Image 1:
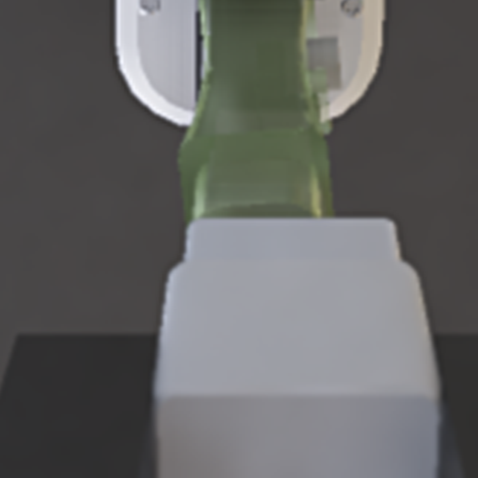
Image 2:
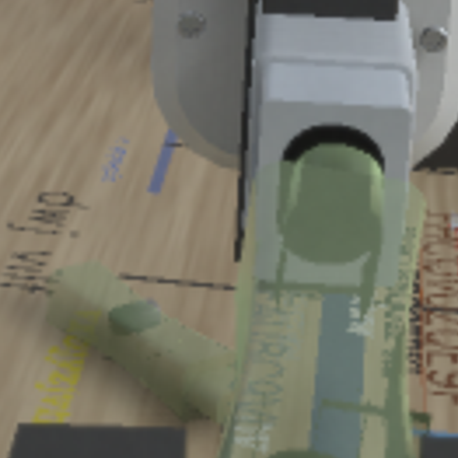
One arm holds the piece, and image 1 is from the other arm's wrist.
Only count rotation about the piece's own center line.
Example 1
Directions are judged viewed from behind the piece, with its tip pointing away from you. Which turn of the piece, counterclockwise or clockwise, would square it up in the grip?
counterclockwise
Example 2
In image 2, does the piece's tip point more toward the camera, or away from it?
away
